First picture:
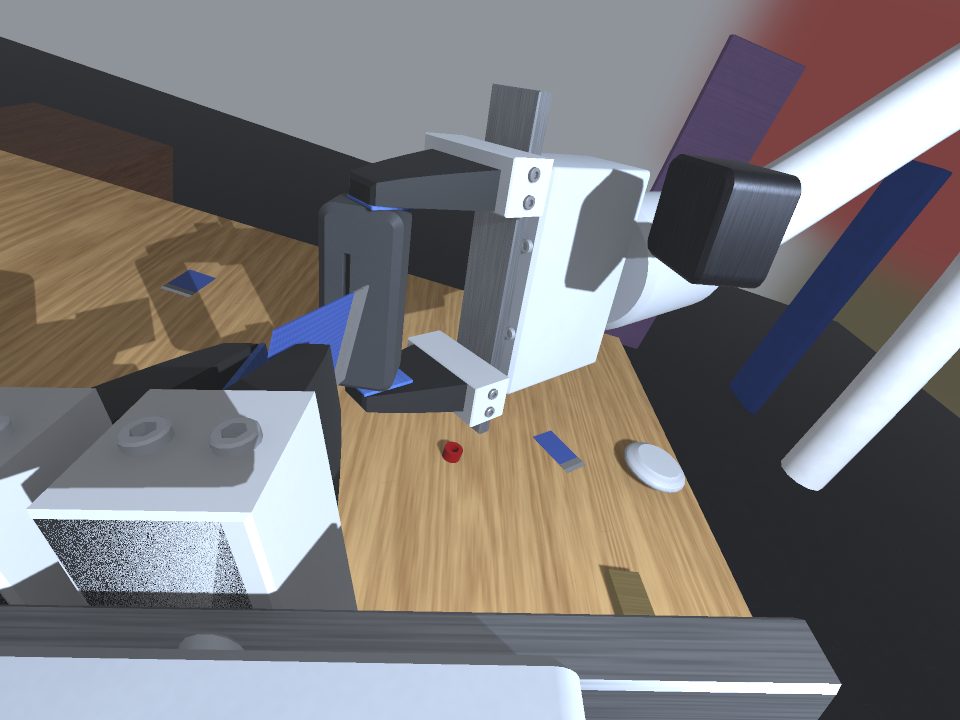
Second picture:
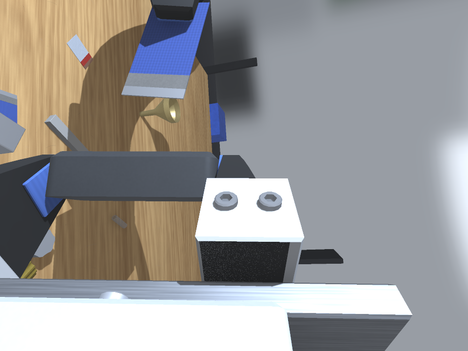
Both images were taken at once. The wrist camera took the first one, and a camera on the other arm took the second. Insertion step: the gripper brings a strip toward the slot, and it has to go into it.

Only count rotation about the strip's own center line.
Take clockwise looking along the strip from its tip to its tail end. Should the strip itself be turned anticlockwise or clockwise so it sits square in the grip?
clockwise
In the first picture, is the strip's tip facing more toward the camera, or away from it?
away
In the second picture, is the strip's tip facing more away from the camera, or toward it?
toward
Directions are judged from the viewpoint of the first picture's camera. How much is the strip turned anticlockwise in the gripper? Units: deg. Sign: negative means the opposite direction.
-18.0
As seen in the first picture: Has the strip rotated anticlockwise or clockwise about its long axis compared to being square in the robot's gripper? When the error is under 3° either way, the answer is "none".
clockwise
